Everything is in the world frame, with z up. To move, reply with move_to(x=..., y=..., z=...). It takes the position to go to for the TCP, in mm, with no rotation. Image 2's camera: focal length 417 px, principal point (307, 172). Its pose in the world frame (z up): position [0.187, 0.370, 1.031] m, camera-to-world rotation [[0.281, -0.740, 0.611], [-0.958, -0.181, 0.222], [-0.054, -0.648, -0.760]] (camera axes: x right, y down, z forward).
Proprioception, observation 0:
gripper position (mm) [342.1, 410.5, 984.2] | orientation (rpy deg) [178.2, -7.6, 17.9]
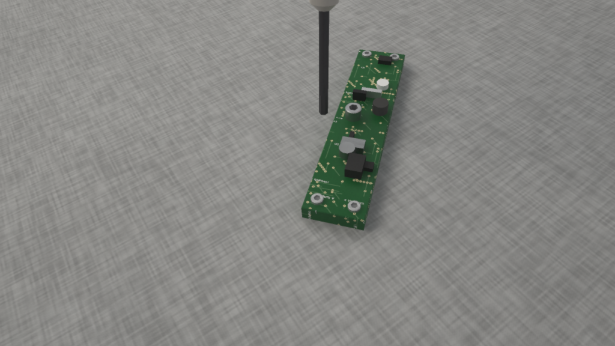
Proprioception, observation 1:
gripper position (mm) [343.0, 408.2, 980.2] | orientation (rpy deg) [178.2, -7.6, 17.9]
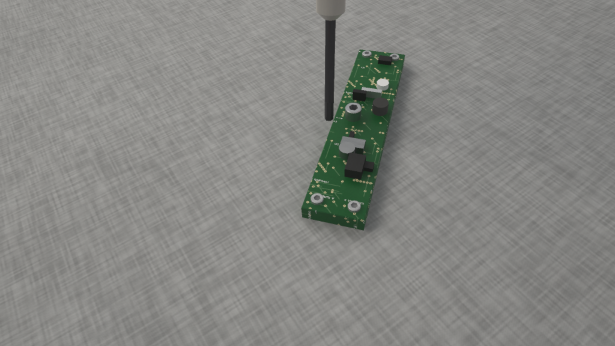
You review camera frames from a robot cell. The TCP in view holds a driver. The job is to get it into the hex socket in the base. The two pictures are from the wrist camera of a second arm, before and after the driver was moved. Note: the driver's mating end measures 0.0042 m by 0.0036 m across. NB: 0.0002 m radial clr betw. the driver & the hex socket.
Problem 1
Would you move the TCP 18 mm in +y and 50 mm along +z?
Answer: move_to(x=343.0, y=426.2, z=1030.2)

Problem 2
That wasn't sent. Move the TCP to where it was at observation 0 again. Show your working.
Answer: Now at [343.0, 408.2, 980.2]
Move by [-0.9, 2.3, 4.0]
x: 343.0 - 0.9 = 342.1
y: 408.2 + 2.3 = 410.5
z: 980.2 + 4.0 = 984.2
Final answer: move_to(x=342.1, y=410.5, z=984.2)
